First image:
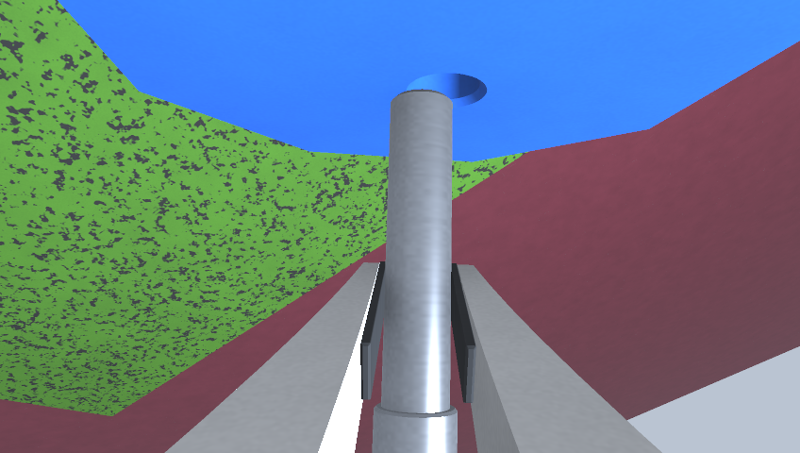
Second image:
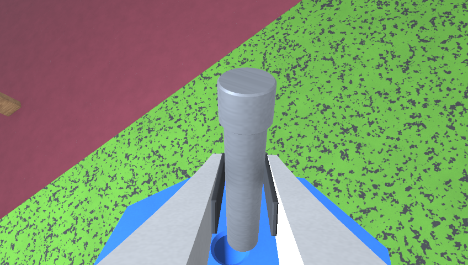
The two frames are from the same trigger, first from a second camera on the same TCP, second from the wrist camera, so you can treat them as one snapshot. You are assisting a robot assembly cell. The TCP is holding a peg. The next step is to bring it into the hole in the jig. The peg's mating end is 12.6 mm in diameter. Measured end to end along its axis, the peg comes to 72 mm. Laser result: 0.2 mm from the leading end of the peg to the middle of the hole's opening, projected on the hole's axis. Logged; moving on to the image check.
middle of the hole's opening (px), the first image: (446, 91)
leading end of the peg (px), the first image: (421, 100)
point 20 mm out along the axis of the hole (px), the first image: (445, 191)
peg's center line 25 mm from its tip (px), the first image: (419, 222)
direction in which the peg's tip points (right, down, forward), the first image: [0.03, -0.98, 0.17]
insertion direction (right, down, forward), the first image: [0.03, -0.98, 0.17]
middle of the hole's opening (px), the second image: (230, 247)
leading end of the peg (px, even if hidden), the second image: (242, 238)
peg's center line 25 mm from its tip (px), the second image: (243, 198)
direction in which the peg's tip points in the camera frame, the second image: [0.00, 0.79, 0.62]
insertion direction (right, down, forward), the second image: [0.00, 0.79, 0.62]
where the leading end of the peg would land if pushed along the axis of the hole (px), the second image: (242, 238)
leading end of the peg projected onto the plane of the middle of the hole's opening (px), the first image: (421, 99)

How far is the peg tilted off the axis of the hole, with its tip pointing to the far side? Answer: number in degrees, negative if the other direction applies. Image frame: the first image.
0

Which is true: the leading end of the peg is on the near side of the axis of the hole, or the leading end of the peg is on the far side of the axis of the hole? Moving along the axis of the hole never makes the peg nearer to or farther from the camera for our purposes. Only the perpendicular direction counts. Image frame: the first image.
far side

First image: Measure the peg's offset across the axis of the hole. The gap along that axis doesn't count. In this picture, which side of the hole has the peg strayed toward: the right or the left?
It has strayed toward the left.
